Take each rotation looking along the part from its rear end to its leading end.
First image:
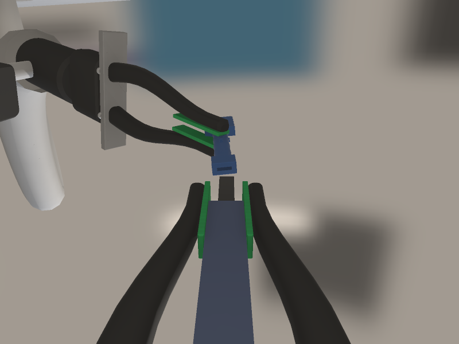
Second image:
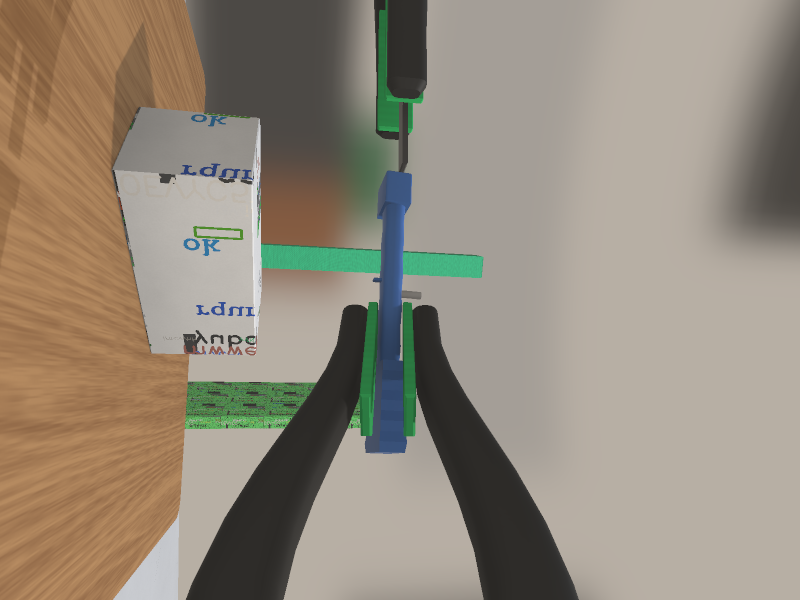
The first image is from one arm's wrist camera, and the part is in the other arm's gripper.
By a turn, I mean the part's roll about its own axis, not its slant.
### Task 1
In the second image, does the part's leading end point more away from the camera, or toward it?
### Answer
Away
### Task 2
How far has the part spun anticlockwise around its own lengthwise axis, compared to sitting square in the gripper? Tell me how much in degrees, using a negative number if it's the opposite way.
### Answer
-12.6
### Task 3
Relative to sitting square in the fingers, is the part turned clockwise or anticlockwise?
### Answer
Clockwise
